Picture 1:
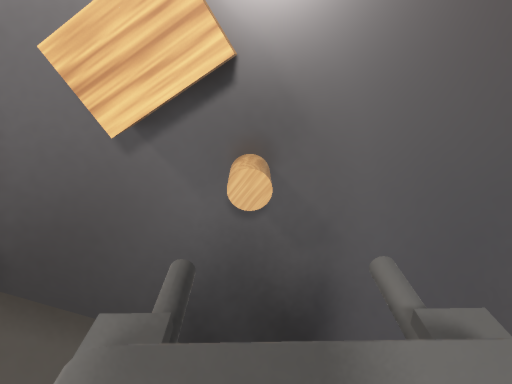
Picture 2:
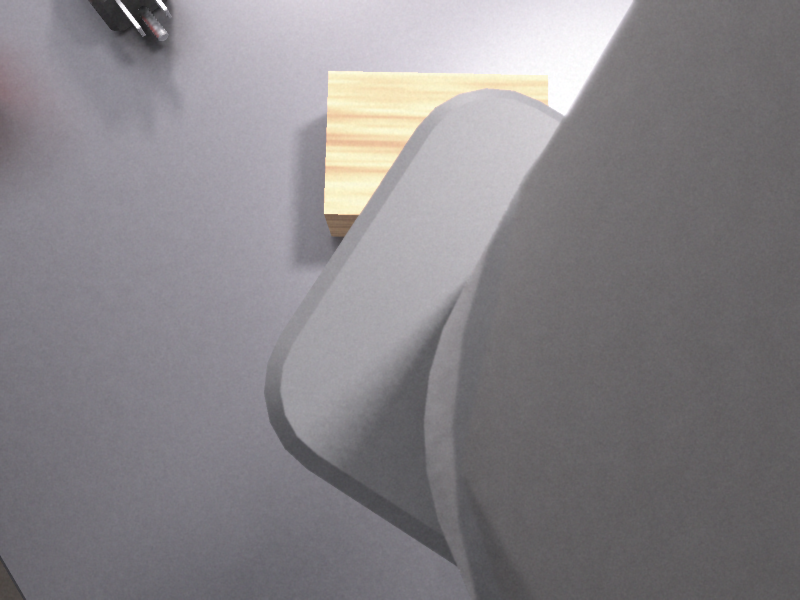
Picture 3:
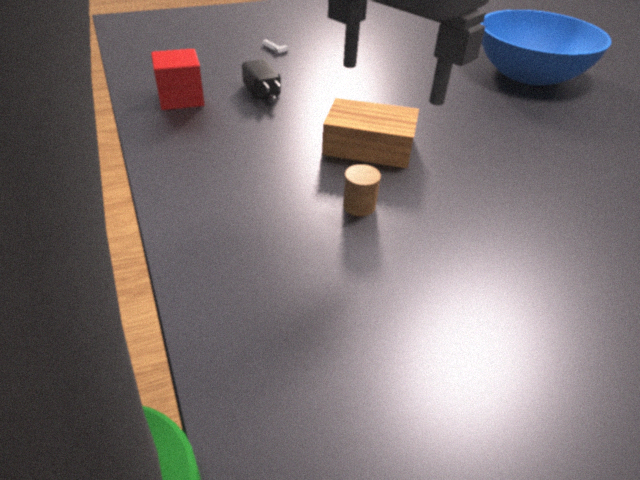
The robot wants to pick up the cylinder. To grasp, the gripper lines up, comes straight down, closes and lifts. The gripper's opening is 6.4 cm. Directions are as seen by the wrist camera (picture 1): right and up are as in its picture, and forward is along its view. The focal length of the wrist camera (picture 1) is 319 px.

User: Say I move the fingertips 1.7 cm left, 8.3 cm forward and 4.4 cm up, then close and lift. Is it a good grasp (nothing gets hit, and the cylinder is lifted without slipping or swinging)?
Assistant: No

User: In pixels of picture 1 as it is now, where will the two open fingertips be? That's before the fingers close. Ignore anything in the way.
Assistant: (194, 167) and (295, 165)

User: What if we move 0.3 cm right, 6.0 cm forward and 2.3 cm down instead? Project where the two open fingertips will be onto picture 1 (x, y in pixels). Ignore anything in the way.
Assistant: (221, 283) and (336, 282)

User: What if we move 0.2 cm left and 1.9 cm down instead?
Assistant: (189, 319) and (362, 316)
